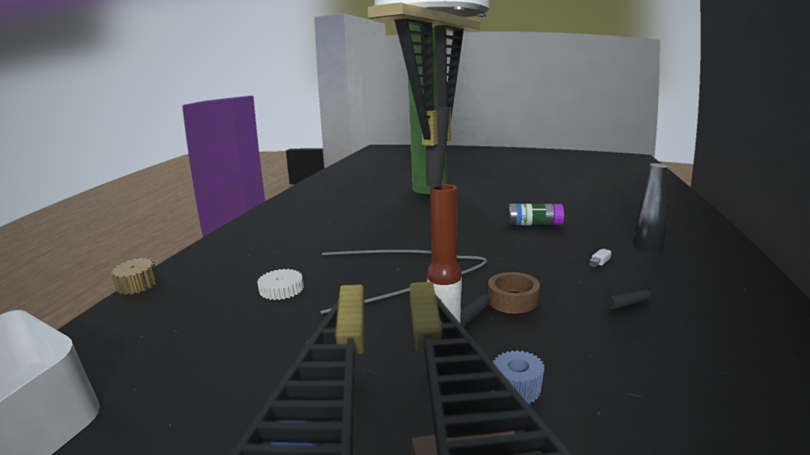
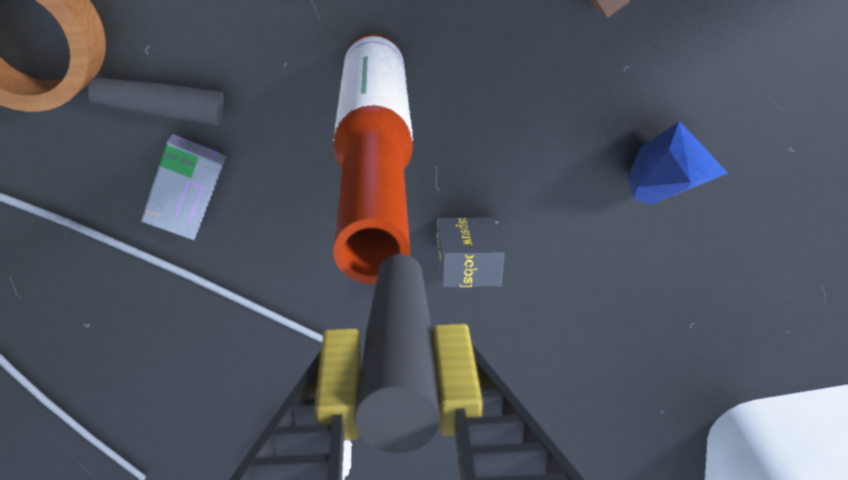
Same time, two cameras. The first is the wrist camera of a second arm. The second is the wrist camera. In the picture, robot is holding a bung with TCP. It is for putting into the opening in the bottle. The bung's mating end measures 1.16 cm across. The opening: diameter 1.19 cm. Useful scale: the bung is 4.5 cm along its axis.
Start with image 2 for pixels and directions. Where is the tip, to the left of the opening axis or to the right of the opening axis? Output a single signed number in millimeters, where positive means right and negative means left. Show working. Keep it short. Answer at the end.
Tip at (400, 273), opening at (371, 252)
Gap along the axis ≈ 2.7 mm
Pushed straight in, it lands at (399, 266)
Its miss has a component of 27.5 px right
Scale that way ≈ 4.84 px/mm
Offset = 27.5 / 4.84 = 5.7 mm
=> +5.7
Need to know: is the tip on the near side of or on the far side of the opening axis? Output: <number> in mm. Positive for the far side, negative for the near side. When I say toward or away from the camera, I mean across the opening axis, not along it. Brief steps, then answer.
Image 2: tip at (400, 273), opening at (371, 252)
Image 1: tip at (433, 184), opening at (443, 187)
Let g be the gap along the axis, d the offset away from image 2's camera, and s the offset to the right in image 2
s ≈ 5.7 mm
In image 2 it looks 4.2 mm out along the axis: 0.52 g + 0.85 d - 0.03 s = 4.2
In image 1 it looks 1.7 mm out along the axis: 0.96 g + 0.11 d - 0.24 s = 1.7
Solving: g = 2.8 mm, d = 3.4 mm
=> +3.4
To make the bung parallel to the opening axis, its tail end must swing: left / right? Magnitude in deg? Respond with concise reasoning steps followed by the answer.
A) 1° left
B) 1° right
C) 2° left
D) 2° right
Tip at (400, 273)
30 mm back along its center line: (398, 359)
If it were straight, that would be at (405, 371)
The difference has a component of 6.7 px left
At about 6.0 px/mm, that's 6.7 / 6.0 = 1.1 mm
Its tail end leans asin(1.1 / 30) = 2° that way, so its tip points right
=> D
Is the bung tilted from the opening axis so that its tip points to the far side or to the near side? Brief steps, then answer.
If it were straight, the bung would be seen about 33° from end-on
It's seen about 28° from end-on
Its tail end leans 33 - 28 = 5° to the near side, so its tip points to the far side
=> far side
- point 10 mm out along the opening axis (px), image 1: (443, 171)
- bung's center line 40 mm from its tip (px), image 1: (438, 116)
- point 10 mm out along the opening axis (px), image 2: (371, 279)
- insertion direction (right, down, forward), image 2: [-0.06, -0.51, 0.86]
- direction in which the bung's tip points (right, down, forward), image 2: [-0.02, -0.43, 0.90]
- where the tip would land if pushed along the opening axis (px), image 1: (433, 189)
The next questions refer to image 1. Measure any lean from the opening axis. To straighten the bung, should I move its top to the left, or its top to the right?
Top to the left
